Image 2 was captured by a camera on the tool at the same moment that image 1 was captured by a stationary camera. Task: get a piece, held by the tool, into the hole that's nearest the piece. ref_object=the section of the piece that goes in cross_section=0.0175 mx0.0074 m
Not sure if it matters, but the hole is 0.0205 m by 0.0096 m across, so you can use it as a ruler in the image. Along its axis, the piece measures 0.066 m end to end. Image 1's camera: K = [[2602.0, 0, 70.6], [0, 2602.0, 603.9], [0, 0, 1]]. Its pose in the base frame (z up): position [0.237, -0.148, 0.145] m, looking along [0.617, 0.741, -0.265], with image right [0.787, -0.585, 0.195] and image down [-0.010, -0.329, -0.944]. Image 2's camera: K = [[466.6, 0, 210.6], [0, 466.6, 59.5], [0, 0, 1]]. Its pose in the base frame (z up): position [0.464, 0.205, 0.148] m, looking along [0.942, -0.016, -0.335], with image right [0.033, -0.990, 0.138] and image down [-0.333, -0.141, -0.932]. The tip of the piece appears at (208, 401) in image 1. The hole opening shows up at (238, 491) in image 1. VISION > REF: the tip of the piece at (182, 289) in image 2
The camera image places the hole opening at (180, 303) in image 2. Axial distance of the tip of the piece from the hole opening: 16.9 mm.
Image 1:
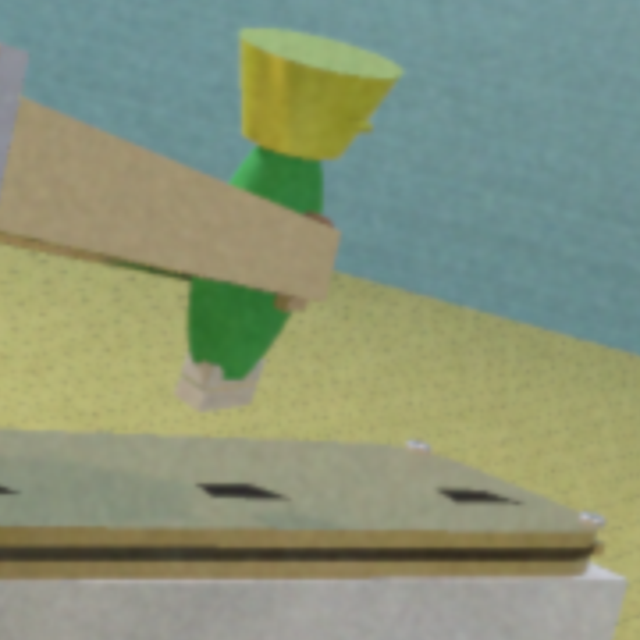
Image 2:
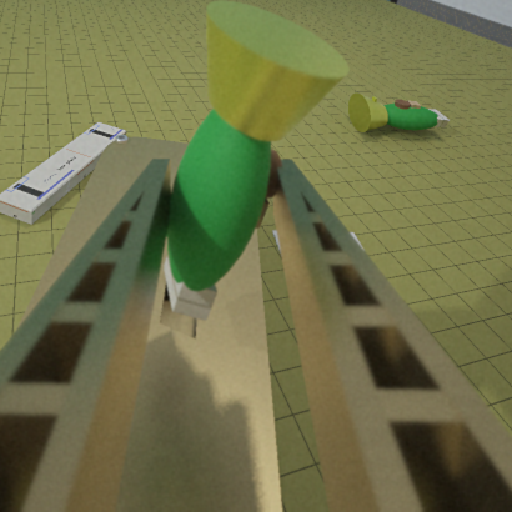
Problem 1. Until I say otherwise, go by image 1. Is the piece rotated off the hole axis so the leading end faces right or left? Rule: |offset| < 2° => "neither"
left
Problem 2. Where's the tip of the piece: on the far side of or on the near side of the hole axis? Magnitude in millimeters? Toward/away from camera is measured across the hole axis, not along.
near side, 8 mm
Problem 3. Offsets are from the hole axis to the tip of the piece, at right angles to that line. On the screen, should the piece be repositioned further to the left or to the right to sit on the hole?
It should be repositioned further to the right.
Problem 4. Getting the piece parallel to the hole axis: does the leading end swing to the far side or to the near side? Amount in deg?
near side, 6.2°
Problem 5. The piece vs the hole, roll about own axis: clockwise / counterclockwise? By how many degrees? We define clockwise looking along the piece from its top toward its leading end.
counterclockwise, 17.0°
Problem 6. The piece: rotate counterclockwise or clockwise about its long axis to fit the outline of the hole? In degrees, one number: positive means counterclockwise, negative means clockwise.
-17.0
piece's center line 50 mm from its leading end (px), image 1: (293, 140)
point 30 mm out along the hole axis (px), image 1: (272, 335)
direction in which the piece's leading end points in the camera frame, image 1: [-0.28, 0.89, 0.37]
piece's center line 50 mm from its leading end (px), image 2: (247, 106)
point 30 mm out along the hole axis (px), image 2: (194, 212)
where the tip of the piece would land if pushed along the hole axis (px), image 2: (174, 341)
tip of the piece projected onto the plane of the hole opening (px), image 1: (189, 489)
